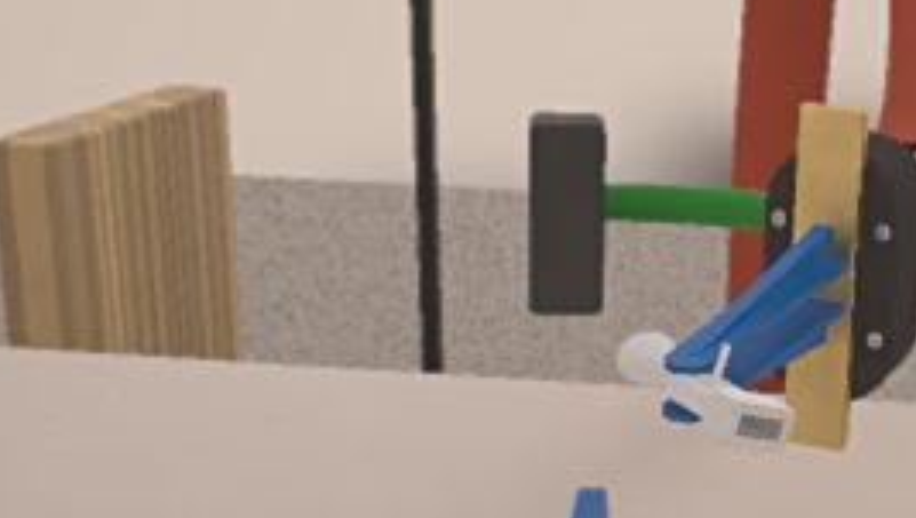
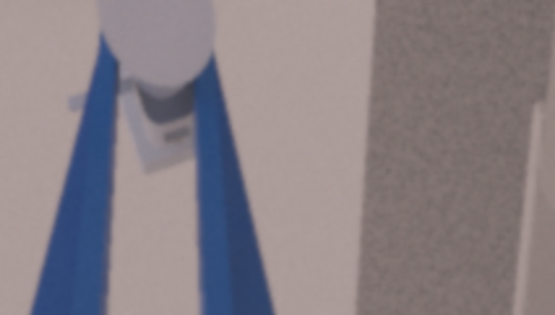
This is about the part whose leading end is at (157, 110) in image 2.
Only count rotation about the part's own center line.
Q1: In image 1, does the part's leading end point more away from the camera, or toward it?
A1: toward

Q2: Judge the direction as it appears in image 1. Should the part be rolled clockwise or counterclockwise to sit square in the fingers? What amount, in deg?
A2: counterclockwise, 19°

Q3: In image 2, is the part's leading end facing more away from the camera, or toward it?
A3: away
